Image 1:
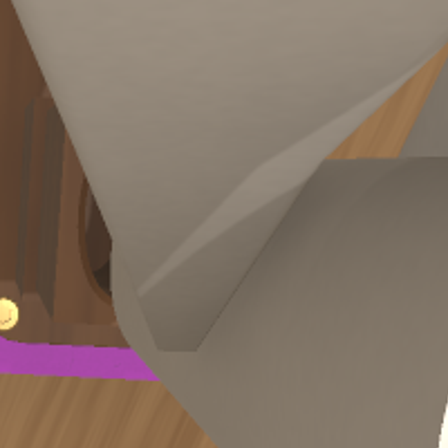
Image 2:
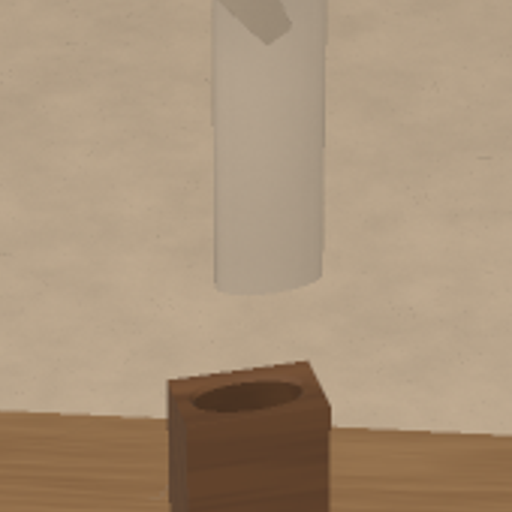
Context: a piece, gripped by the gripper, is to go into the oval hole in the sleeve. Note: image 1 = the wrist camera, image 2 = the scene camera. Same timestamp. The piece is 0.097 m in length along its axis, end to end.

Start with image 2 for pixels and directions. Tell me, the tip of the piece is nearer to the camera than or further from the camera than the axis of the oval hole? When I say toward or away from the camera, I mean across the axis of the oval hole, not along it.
further
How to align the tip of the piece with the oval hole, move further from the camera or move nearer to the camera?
nearer
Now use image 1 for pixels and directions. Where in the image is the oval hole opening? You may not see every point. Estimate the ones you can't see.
[126, 214]
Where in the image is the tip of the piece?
[154, 261]
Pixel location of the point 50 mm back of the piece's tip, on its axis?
[258, 316]
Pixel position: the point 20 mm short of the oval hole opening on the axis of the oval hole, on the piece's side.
[148, 221]
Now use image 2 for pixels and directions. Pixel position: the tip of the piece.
[268, 280]
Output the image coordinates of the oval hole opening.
[248, 393]
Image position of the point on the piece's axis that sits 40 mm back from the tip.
[269, 83]
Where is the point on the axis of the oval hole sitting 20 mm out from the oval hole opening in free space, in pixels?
[247, 301]
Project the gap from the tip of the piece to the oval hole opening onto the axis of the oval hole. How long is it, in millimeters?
23.5 mm
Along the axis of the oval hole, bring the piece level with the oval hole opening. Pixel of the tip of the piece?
[268, 388]
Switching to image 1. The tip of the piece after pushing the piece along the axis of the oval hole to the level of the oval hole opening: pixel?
[128, 247]
